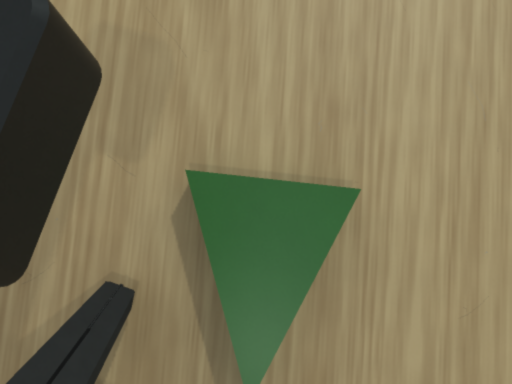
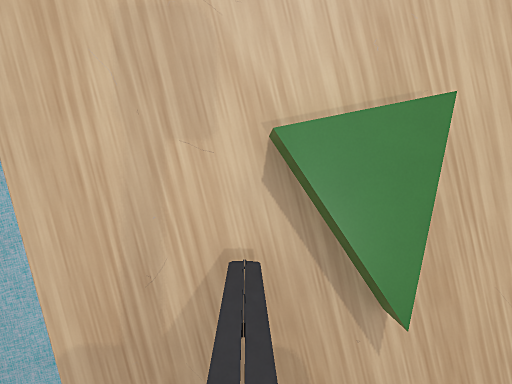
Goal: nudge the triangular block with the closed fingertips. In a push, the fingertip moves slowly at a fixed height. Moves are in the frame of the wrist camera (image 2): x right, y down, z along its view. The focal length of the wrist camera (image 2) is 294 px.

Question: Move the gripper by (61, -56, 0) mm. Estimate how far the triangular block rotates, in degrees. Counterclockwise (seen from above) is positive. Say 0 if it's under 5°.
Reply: -33
